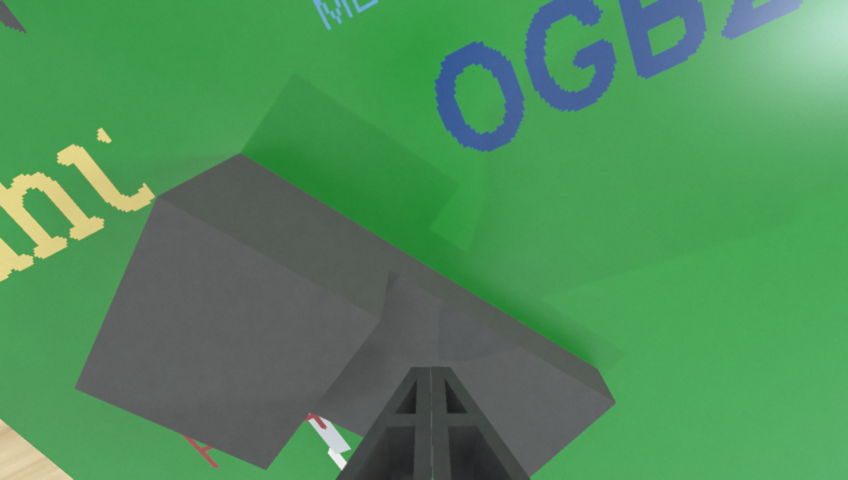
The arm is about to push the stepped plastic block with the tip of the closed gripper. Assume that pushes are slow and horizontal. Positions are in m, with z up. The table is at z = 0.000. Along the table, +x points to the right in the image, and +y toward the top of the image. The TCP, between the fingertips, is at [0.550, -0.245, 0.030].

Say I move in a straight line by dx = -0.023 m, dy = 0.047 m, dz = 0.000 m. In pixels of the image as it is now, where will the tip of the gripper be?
[327, 229]

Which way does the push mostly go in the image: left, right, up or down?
up

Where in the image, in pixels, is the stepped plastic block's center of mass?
[343, 343]

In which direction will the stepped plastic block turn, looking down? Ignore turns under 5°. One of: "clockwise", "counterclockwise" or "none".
counterclockwise
